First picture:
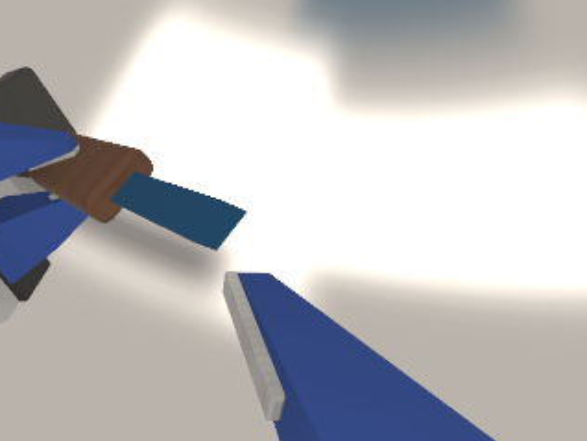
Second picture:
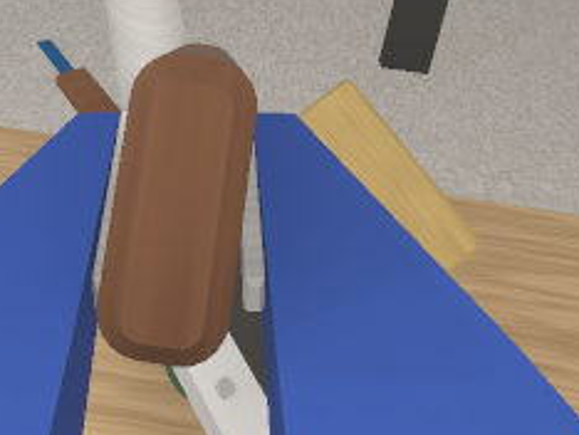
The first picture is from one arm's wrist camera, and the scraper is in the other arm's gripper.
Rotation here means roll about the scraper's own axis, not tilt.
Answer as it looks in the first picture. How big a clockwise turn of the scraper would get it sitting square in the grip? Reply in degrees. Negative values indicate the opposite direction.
8
